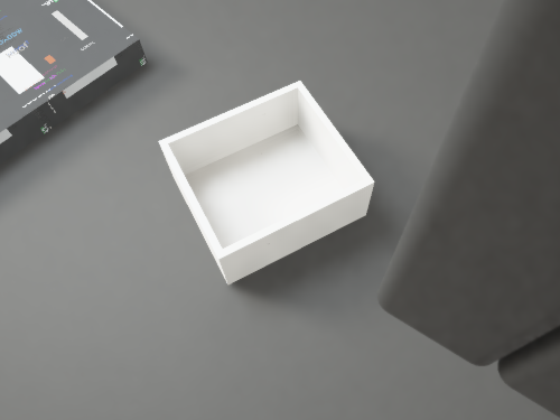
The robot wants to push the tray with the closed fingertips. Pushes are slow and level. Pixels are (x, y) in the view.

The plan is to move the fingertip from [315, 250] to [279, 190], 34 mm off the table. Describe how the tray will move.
It slides along with almost no turn.
